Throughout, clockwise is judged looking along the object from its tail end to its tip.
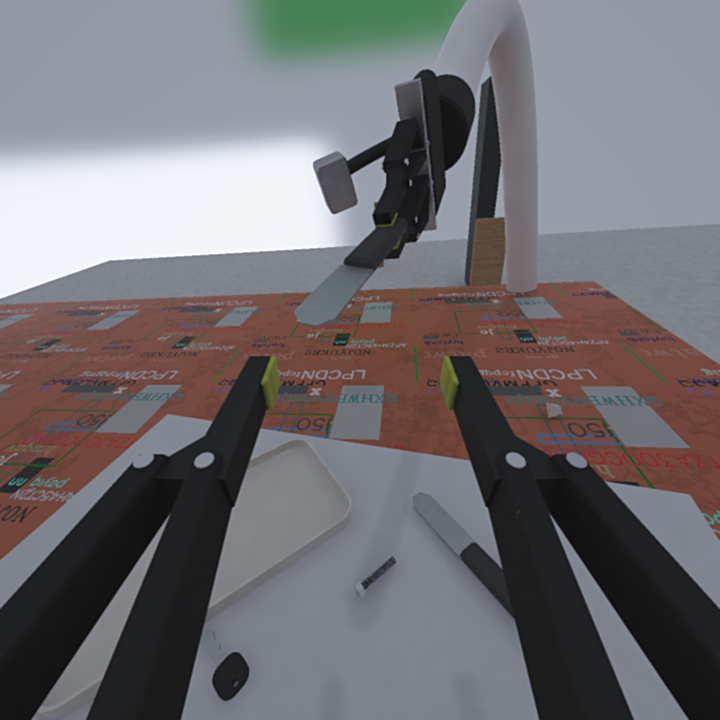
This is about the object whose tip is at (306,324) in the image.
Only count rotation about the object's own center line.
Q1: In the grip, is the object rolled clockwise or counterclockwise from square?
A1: Counterclockwise
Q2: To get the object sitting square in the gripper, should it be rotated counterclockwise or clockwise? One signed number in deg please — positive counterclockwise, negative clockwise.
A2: -12
